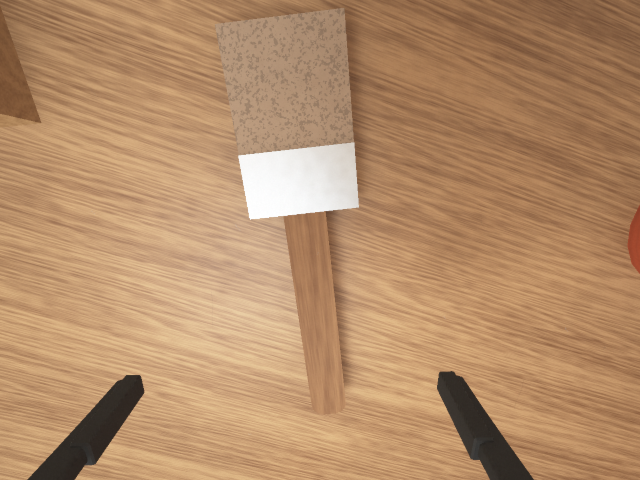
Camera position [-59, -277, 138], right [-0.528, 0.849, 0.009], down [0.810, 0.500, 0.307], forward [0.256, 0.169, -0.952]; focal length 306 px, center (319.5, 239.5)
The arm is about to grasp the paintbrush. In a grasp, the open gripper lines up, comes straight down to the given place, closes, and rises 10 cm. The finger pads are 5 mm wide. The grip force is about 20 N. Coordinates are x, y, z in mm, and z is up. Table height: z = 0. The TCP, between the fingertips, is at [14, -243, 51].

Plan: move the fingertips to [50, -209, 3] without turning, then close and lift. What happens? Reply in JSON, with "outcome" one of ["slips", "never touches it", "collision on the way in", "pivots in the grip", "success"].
{"outcome": "success"}

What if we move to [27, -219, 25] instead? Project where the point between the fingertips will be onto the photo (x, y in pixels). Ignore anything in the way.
[326, 381]

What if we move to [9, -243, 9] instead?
[303, 309]
